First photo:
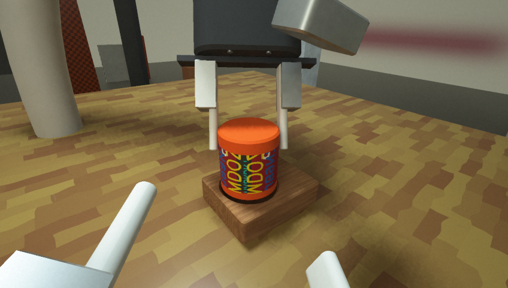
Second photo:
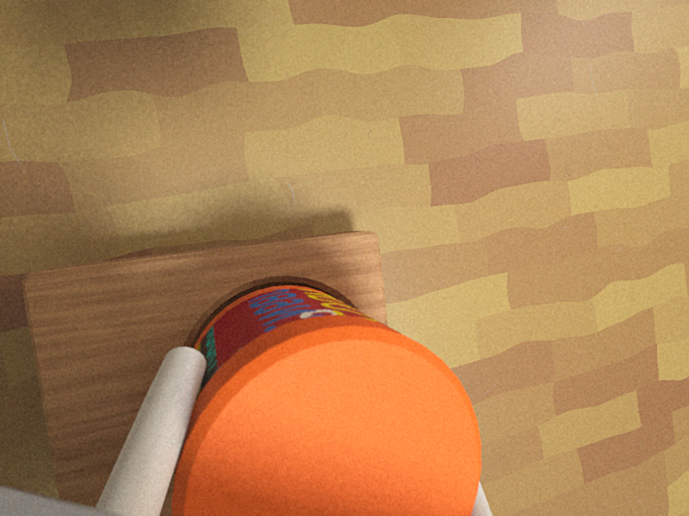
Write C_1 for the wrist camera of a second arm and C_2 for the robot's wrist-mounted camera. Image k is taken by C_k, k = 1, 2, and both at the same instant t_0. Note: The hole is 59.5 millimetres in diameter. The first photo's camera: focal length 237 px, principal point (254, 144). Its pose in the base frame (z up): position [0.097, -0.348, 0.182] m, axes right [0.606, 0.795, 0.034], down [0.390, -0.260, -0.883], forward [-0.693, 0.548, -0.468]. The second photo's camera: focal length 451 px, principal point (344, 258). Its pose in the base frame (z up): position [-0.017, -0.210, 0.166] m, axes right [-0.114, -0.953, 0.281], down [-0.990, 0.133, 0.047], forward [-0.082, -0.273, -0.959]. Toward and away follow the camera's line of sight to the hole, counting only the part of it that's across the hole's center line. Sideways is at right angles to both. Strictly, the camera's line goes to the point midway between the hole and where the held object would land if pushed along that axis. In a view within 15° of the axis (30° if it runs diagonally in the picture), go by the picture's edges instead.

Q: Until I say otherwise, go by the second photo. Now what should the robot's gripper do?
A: It's lined up and straight, so push it straight in.
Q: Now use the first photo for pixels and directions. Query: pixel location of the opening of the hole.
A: (249, 183)
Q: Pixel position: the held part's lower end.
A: (248, 183)
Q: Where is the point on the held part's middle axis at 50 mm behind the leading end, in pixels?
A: (248, 140)
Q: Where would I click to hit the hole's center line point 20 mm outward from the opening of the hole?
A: (249, 167)
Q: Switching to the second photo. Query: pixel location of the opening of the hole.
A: (283, 376)
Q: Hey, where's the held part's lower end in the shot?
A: (284, 377)
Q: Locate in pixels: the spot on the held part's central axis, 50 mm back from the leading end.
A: (326, 454)
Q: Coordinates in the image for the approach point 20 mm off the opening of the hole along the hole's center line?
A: (294, 398)
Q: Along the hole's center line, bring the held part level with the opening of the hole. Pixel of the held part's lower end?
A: (284, 376)
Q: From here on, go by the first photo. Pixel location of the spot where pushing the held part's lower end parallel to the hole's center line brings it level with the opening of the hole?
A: (248, 183)
